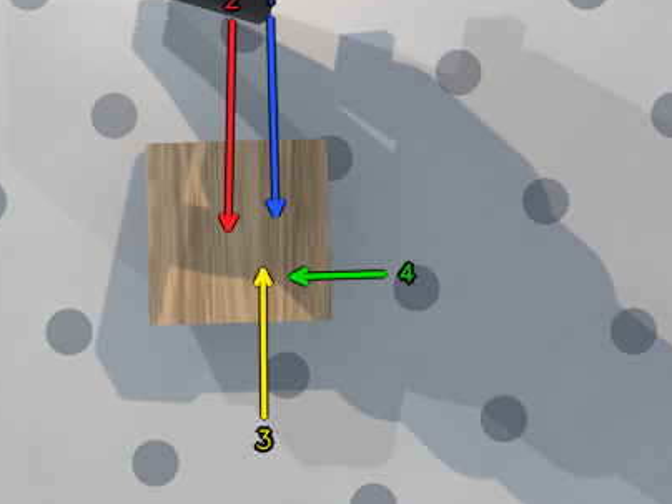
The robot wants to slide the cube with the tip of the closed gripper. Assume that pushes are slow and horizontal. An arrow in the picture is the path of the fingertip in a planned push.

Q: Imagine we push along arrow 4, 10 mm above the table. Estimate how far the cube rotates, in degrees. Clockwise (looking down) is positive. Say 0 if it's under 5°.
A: 21
